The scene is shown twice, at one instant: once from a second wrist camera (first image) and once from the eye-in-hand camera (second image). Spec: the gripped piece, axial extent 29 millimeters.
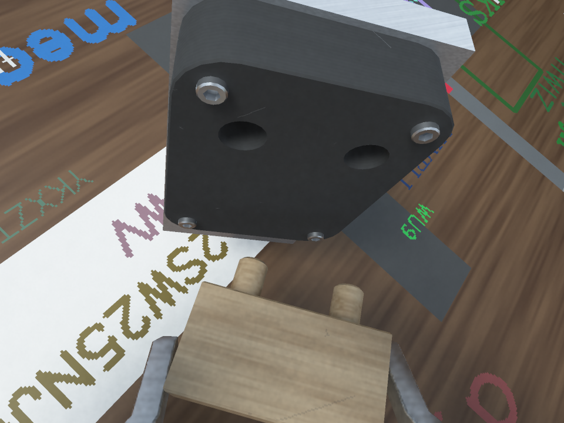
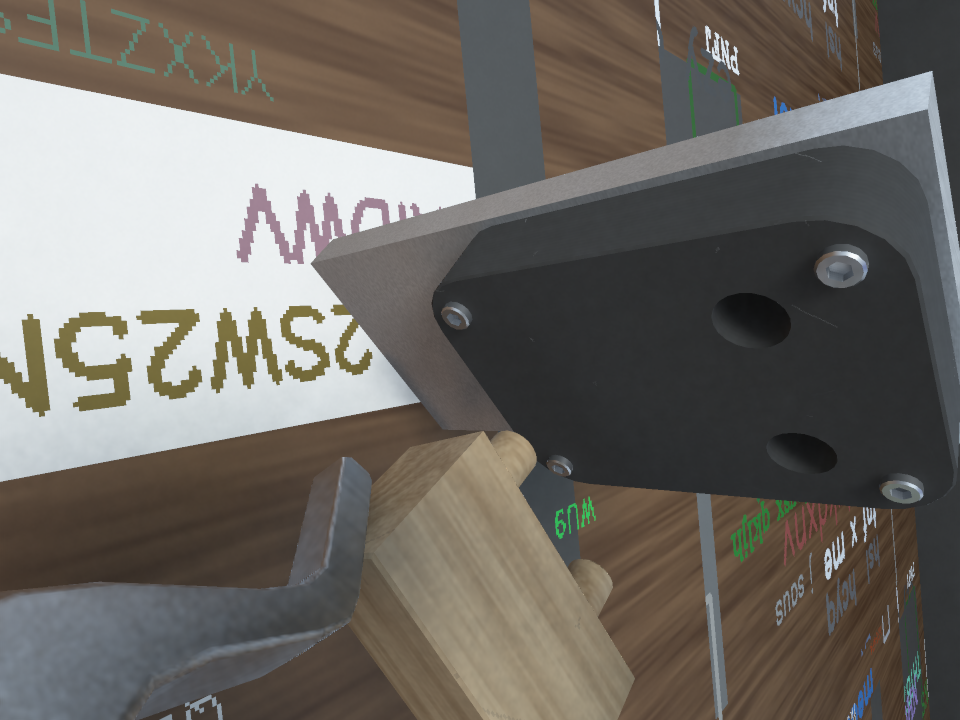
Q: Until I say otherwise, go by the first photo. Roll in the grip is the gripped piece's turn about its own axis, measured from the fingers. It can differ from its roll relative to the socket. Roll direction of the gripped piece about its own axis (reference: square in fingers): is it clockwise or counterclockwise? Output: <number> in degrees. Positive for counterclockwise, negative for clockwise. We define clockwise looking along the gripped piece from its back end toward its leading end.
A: 0
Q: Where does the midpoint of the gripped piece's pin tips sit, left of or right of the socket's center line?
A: left
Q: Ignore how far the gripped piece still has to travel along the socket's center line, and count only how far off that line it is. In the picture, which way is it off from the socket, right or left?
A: left
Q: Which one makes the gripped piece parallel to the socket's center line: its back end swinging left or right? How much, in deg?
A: right, 13°
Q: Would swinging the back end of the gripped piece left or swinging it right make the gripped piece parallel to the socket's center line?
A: right
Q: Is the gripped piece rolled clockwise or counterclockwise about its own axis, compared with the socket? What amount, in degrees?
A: counterclockwise, 10°
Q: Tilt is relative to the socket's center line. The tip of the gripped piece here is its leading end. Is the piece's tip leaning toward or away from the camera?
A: It's leaning away from the camera.
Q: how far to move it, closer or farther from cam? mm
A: closer, 29.7 mm
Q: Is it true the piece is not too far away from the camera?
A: No
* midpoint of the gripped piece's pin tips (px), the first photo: (301,275)
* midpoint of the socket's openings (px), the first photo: (307,147)
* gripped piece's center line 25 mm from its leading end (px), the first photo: (273,396)
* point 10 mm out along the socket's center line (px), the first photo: (308,201)
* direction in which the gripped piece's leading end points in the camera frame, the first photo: [0.24, -0.83, 0.50]
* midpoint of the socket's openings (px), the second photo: (777,392)
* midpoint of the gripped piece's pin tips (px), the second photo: (555,513)
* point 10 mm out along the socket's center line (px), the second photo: (759,463)
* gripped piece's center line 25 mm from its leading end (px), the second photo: (454,663)
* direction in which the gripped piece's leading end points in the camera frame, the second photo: [0.52, -0.50, 0.69]
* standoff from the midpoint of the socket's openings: 13.7 mm
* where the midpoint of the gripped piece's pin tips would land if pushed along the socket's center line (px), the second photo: (590,435)
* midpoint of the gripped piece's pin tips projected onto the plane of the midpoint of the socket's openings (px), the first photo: (300,218)
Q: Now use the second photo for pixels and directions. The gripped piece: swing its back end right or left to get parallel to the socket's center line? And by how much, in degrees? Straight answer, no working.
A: right, 6°
